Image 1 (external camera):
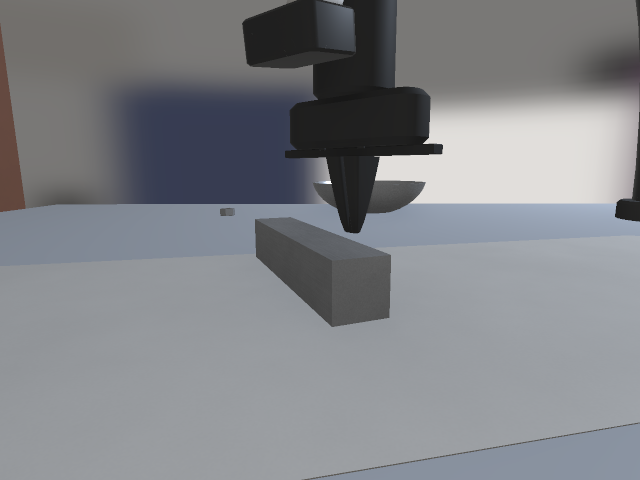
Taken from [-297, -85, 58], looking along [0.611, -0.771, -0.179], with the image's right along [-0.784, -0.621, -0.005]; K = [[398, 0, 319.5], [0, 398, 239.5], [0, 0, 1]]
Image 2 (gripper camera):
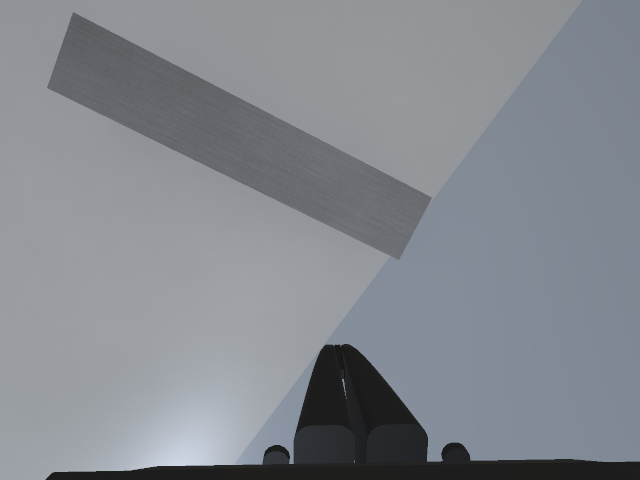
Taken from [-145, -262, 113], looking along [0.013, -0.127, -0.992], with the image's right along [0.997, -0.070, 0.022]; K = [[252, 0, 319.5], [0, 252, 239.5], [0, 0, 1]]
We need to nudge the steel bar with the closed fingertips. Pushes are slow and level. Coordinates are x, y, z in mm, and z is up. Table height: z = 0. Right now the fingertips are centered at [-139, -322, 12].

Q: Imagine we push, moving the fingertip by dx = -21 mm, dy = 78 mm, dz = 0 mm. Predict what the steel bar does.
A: It slides, and turns counterclockwise by about 15° (seen from above).

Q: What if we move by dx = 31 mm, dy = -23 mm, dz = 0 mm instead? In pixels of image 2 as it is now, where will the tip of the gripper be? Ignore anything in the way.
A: [410, 391]
